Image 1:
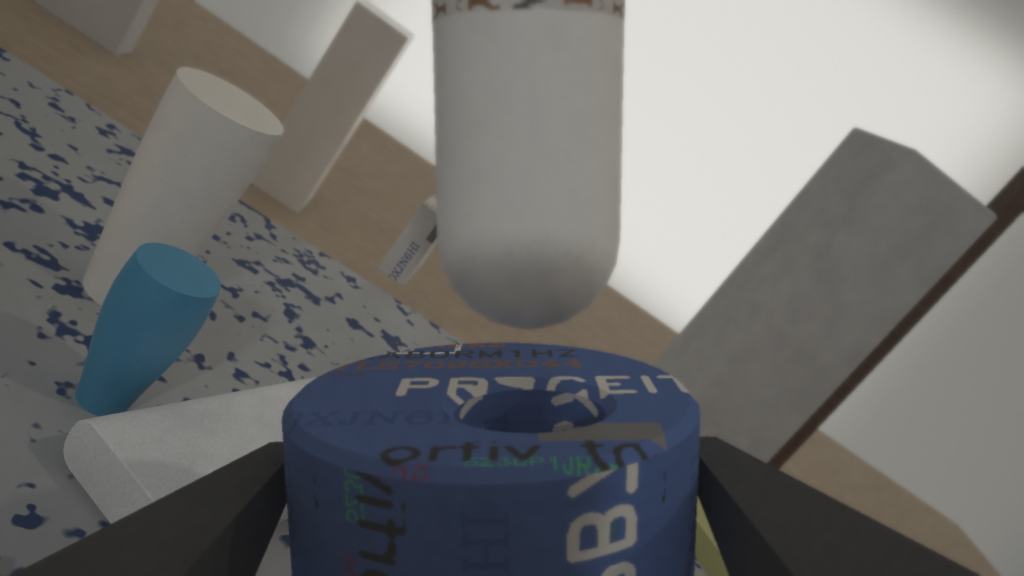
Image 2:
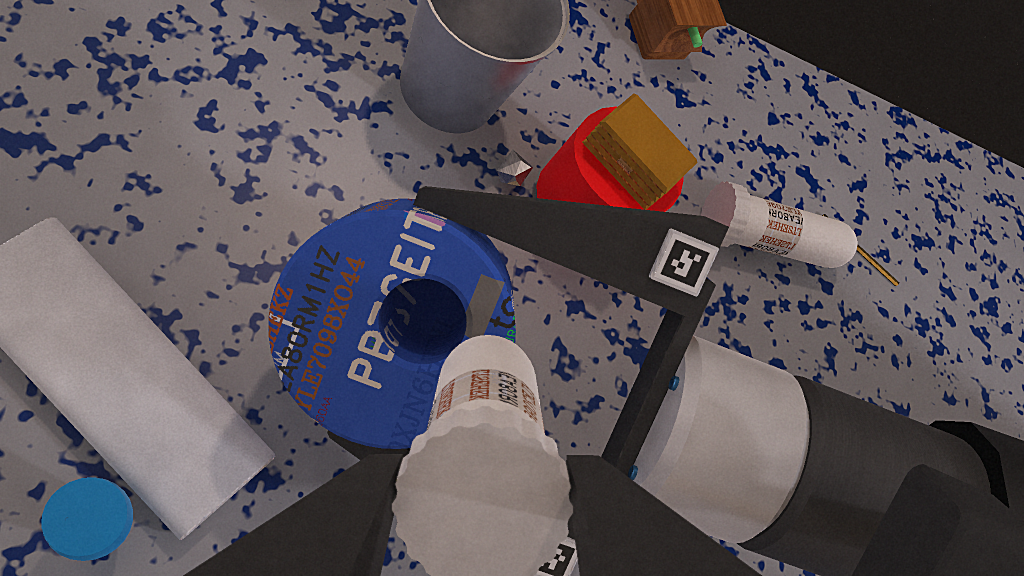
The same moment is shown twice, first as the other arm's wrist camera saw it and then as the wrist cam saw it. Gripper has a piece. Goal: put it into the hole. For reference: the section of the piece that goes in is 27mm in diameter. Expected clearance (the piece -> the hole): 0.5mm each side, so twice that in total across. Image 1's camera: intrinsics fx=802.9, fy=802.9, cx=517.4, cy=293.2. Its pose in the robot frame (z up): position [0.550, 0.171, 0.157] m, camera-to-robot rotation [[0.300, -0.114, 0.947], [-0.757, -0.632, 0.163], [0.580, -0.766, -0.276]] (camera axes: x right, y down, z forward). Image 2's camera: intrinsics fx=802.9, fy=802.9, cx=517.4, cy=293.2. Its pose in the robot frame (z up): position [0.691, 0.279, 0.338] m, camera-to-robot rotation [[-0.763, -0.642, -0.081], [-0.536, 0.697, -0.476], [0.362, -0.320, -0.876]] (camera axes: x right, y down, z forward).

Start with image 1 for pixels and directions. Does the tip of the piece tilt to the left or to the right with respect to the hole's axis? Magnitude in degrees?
0°

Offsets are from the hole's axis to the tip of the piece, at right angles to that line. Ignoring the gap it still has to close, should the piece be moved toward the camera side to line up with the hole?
No

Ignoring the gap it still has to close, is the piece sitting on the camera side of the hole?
Yes
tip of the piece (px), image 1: [528, 325]
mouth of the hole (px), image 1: [529, 402]
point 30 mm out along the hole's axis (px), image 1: [528, 240]
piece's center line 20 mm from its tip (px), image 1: [528, 192]
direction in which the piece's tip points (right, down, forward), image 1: [0.01, 0.98, 0.19]
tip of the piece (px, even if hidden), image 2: [488, 369]
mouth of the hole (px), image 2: [422, 323]
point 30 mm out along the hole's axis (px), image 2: [411, 348]
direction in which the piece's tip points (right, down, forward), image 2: [-0.02, -0.20, 0.98]
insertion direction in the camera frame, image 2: [-0.02, -0.20, 0.98]
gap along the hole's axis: 19.9 mm
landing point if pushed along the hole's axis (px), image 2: [489, 351]
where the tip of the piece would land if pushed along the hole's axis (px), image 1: [529, 449]
